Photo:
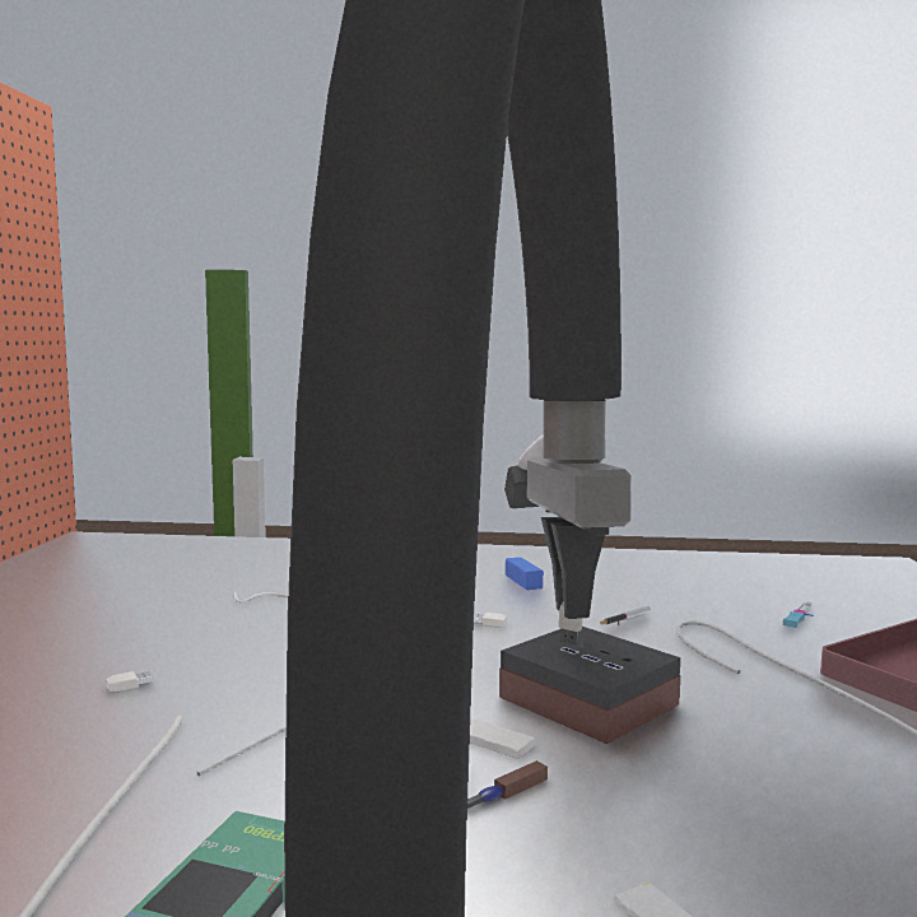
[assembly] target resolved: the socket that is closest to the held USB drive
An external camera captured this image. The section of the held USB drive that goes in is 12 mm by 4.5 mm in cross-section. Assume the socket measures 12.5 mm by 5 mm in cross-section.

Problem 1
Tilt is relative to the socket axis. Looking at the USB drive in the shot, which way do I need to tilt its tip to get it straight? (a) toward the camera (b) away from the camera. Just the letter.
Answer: a

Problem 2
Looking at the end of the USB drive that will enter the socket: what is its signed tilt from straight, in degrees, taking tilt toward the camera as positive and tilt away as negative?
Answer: -7.7°

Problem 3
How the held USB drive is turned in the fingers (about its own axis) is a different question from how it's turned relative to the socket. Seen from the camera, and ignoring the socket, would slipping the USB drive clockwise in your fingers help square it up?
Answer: No

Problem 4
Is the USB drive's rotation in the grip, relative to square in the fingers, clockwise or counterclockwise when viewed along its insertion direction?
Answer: Clockwise

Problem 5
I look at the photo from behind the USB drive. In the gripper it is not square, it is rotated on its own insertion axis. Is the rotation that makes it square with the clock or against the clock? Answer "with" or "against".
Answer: against
